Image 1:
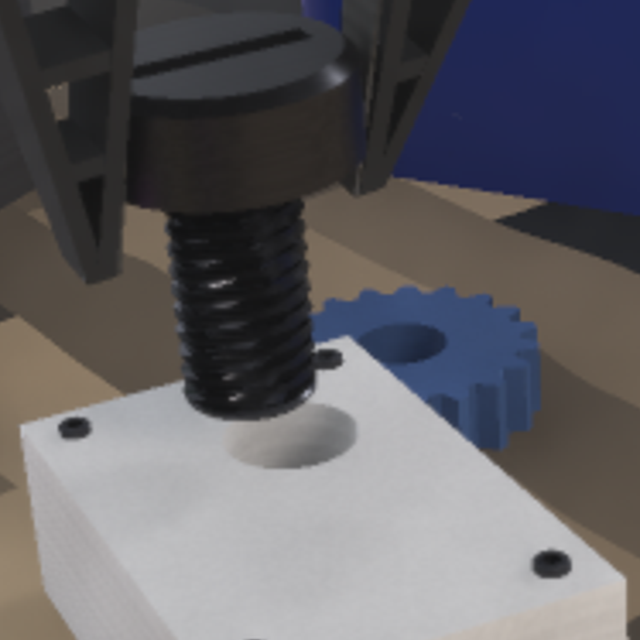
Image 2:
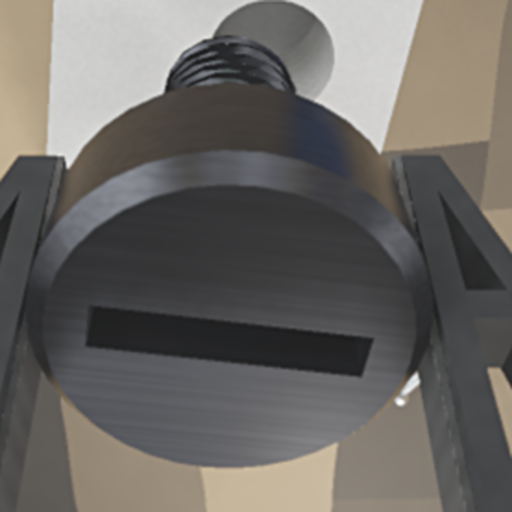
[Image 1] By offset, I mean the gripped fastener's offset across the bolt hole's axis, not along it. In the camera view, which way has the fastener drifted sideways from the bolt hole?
To the left
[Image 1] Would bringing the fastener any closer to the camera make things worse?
Yes
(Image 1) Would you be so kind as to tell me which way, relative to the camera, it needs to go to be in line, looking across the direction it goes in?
Away from the camera
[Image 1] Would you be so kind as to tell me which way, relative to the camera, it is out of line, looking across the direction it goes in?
Toward the camera
